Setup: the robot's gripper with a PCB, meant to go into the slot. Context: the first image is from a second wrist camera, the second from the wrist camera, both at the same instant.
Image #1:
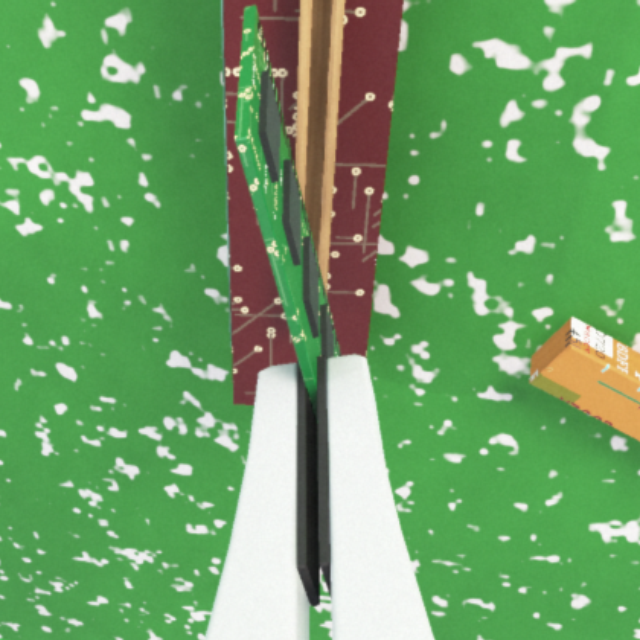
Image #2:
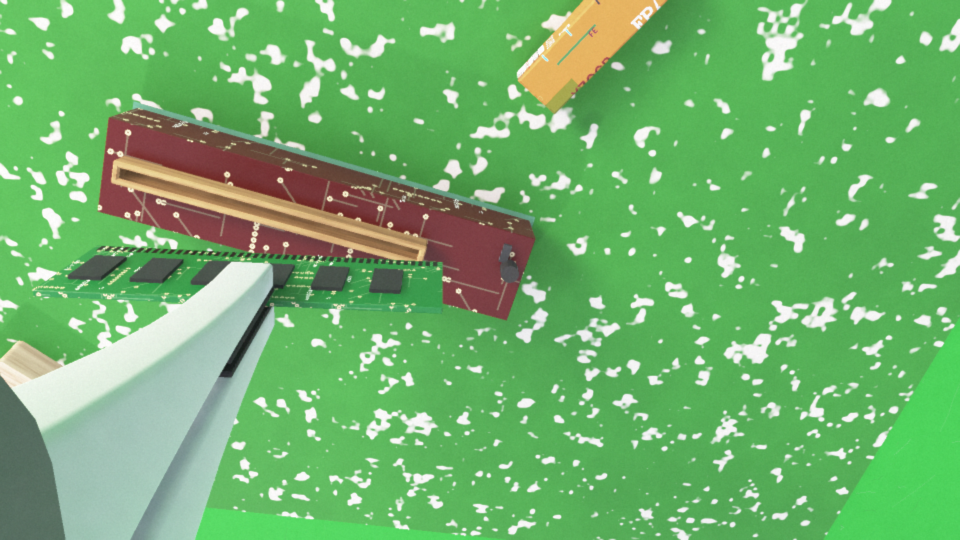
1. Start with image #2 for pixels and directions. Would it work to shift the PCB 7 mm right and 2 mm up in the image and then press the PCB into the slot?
No. That move goes the wrong way. Twist the PCB 13 degrees clockwise, as seen from its back end. Move the PCB 7 mm left and 2 mm up in the image. Then slide it straight in.
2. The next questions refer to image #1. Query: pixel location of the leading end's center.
(314, 263)
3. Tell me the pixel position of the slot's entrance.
(317, 122)
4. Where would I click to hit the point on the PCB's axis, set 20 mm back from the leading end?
(315, 348)
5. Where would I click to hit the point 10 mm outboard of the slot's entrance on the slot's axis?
(316, 153)
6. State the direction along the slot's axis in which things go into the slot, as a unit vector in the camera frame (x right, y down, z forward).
[0.04, -0.73, 0.68]
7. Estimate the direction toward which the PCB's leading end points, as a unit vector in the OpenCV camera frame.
[0.03, -0.74, 0.67]
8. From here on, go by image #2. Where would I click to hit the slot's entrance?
(272, 215)
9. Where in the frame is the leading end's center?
(273, 256)
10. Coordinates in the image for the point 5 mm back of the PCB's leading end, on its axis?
(268, 262)
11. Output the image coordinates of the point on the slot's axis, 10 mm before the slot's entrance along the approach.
(264, 225)
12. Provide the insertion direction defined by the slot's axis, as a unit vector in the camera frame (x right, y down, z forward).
[-0.03, -0.36, 0.93]
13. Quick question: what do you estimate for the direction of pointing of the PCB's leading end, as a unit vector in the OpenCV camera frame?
[-0.05, -0.35, 0.93]
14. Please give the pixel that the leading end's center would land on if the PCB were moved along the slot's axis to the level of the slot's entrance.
(297, 222)
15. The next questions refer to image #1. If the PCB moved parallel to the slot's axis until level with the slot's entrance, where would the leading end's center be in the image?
(314, 158)
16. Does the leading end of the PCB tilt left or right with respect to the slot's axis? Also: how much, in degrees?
1 degree left
